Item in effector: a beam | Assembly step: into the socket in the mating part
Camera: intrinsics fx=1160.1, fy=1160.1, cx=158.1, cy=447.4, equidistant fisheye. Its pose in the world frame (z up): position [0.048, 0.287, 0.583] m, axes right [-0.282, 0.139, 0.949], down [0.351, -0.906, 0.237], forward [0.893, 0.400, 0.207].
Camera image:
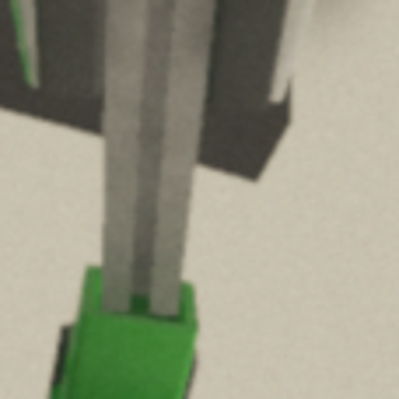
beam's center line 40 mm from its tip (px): (155, 72)
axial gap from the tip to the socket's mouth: 4.6 mm
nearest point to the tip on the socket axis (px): (147, 267)
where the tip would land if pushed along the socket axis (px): (134, 311)
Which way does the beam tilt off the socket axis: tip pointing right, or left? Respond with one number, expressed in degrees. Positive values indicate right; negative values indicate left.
4.9
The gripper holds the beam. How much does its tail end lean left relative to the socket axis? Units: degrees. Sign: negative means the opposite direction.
4.9
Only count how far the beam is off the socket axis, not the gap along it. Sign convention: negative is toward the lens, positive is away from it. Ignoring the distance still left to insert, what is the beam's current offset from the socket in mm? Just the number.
-4.9
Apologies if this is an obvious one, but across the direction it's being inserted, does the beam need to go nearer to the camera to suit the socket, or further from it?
further
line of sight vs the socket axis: 64.5 degrees
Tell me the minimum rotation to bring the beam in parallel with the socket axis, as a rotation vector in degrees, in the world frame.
[8, 6, -31]
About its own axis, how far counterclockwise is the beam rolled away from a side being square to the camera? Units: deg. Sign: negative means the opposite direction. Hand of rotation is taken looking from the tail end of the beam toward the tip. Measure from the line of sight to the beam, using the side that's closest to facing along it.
0.0
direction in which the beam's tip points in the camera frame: [-0.05, 0.42, 0.90]
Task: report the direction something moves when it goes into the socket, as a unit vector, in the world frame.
[0.83, -0.55, 0.11]
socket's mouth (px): (140, 296)
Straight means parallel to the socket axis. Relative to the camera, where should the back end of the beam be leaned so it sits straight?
Away from the camera
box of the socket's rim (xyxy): [100, 272, 181, 321]
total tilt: 32.5 degrees
